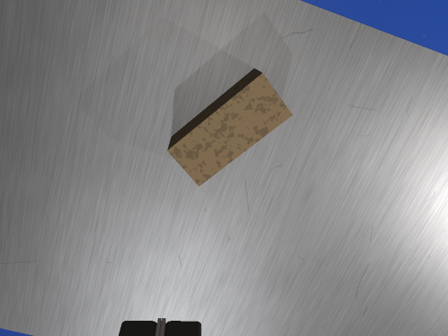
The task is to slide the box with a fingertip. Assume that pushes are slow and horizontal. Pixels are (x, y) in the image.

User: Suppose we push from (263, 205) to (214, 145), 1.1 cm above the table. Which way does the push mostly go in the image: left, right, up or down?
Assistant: up

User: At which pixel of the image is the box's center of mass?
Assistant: (226, 126)

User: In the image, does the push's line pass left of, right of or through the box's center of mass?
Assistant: Left of it

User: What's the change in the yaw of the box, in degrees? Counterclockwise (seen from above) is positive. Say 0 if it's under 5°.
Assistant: -29
